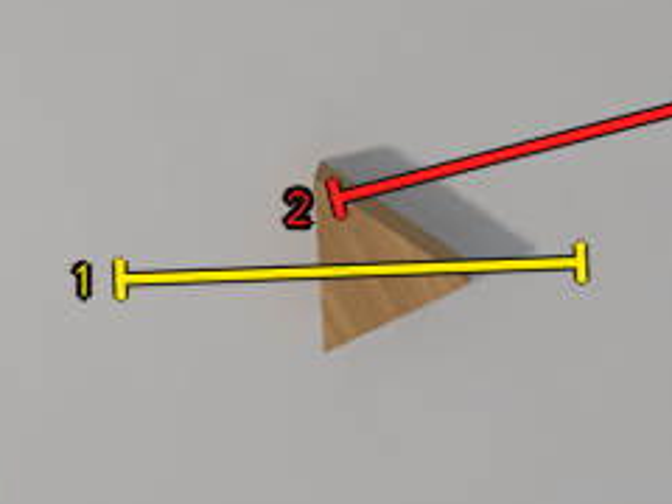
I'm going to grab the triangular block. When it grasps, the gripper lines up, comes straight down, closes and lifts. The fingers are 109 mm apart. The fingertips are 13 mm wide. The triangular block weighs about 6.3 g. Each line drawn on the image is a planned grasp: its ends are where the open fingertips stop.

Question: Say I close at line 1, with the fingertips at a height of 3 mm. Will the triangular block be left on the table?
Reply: No.
